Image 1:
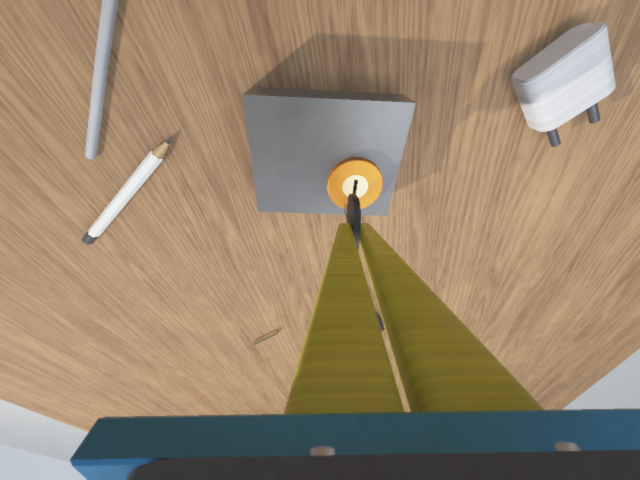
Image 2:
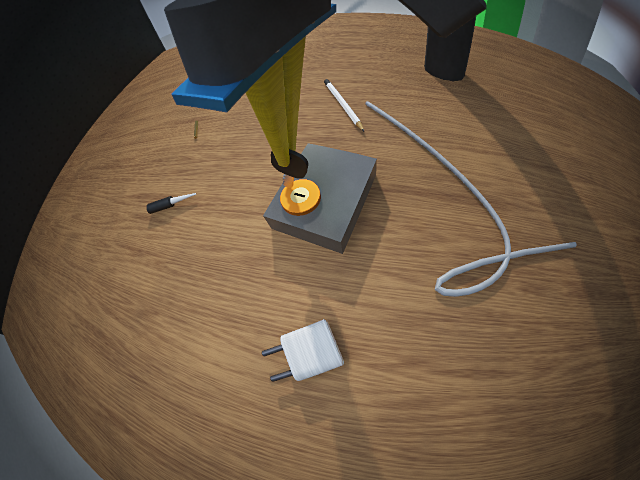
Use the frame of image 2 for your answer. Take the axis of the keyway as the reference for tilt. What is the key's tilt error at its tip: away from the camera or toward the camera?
The tip is off by 12° away from the camera.

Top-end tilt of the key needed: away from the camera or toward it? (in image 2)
The top end needs tilting 12° away from the camera.

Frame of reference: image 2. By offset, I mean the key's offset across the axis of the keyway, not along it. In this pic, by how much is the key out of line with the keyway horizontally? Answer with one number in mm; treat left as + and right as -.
+6.4 mm

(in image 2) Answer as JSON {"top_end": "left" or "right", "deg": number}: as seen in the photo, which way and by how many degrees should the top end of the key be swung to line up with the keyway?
{"top_end": "left", "deg": 13}

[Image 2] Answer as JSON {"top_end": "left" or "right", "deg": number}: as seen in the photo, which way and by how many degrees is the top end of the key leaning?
{"top_end": "right", "deg": 13}

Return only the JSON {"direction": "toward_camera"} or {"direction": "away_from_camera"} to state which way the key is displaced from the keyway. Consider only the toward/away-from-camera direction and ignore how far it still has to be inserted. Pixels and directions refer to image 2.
{"direction": "away_from_camera"}

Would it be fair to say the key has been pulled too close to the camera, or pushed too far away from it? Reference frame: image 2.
pushed

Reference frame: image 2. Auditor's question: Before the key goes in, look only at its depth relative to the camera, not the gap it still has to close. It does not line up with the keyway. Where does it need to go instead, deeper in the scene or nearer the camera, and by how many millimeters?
Nearer the camera, 12.1 mm
